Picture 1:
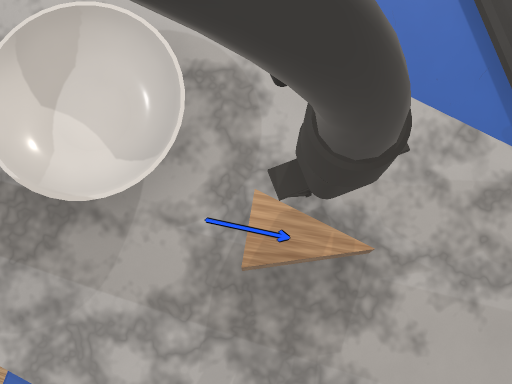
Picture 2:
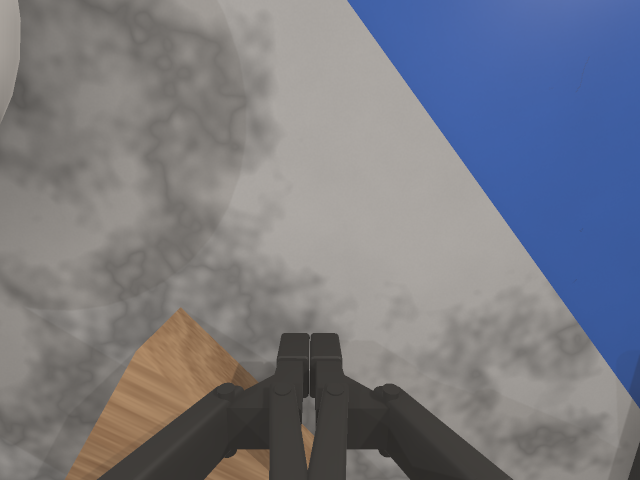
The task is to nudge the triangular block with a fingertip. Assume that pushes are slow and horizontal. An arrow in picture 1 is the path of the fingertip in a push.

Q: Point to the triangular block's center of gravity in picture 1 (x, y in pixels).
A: [289, 237]
